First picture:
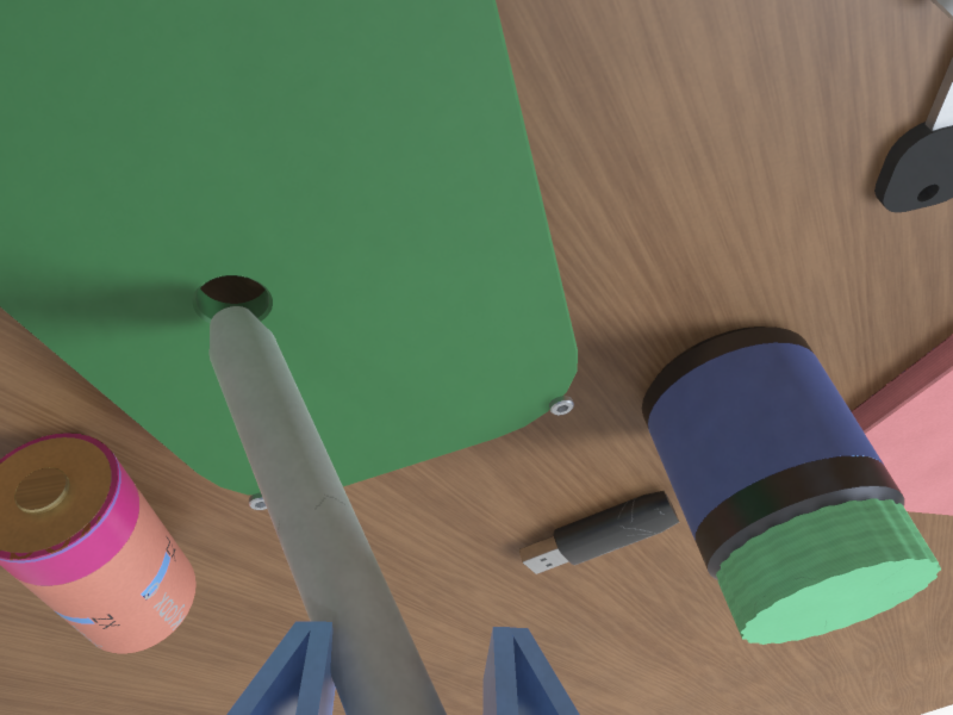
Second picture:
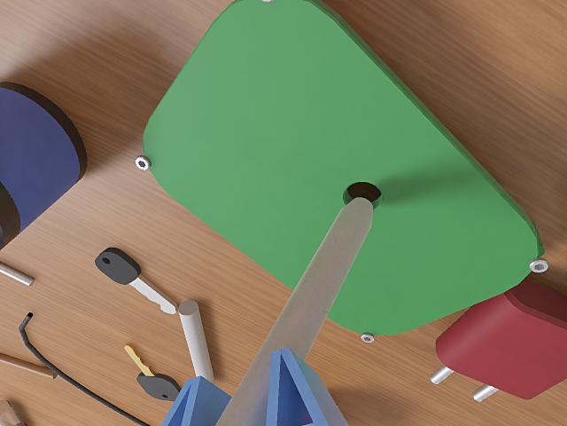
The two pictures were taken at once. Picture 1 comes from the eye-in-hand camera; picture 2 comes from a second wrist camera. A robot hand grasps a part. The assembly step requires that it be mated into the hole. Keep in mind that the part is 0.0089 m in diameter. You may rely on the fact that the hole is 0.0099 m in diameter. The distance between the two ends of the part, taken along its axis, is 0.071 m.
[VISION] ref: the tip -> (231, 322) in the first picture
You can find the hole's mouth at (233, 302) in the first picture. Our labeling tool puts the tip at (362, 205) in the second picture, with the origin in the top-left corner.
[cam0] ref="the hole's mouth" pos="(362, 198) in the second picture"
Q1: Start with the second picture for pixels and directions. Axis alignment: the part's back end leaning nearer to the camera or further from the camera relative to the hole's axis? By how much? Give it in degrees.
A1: further, 8°

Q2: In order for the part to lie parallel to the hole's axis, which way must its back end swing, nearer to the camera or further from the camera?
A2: nearer

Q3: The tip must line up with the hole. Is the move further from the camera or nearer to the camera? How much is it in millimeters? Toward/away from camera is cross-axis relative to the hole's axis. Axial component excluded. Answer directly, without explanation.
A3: 0 mm

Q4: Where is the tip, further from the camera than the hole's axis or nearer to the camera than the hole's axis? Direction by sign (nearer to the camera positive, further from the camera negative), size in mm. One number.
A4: 0
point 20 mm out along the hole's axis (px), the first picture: (234, 417)
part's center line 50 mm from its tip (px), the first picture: (370, 652)
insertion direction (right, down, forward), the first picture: [-0.21, -0.76, 0.61]
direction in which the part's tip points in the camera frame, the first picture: [-0.46, -0.71, 0.53]
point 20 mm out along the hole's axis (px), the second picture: (354, 247)
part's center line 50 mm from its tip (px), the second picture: (271, 374)
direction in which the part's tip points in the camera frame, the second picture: [0.46, -0.66, 0.59]
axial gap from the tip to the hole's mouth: 4 mm
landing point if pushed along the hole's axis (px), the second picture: (363, 197)
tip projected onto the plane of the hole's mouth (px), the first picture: (231, 303)
